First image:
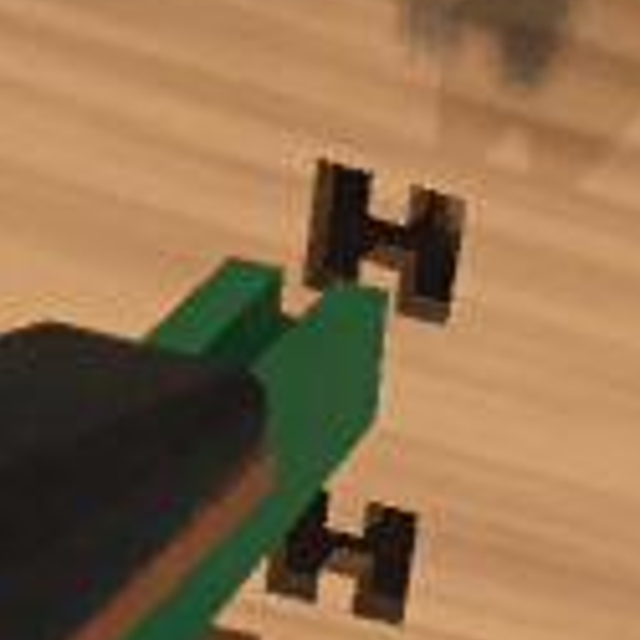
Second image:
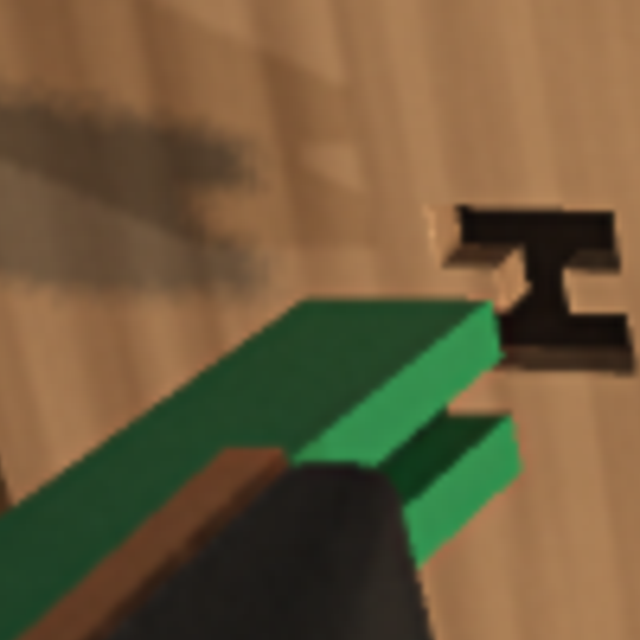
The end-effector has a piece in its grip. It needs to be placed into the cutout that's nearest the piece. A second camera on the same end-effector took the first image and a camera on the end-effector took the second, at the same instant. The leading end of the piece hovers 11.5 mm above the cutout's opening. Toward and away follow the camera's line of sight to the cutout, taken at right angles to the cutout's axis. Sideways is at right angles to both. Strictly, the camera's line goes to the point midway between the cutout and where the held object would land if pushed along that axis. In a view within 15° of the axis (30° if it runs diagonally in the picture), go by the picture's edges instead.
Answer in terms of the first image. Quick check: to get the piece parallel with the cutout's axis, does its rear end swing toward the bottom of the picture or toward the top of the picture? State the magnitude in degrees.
3° up
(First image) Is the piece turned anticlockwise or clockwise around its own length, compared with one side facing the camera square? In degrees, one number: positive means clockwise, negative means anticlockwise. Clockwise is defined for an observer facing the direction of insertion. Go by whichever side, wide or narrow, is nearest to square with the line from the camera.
-30
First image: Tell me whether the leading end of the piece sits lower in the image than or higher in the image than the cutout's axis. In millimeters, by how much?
0.9 mm lower
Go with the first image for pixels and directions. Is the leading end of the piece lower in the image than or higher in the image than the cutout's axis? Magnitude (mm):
0.9 mm lower
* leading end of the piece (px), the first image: (308, 334)
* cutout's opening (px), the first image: (383, 243)
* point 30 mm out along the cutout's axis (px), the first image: (99, 497)
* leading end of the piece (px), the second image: (420, 380)
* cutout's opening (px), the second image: (532, 291)
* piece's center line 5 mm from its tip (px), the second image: (363, 427)
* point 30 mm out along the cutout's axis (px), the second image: (206, 623)
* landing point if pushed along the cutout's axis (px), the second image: (530, 270)
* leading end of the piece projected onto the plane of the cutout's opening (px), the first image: (402, 249)
